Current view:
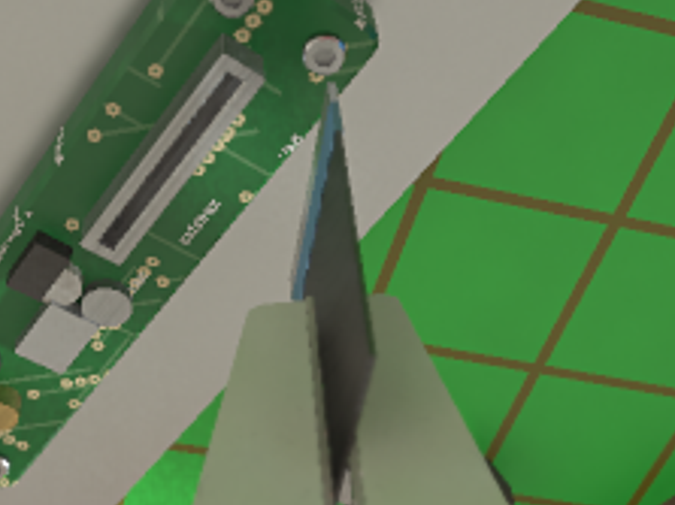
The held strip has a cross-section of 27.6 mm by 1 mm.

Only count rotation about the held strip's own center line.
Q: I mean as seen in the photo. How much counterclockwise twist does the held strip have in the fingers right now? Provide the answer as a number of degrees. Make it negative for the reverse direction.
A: -13.1

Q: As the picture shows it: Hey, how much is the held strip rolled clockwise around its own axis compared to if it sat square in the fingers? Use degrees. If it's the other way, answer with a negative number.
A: 13.1
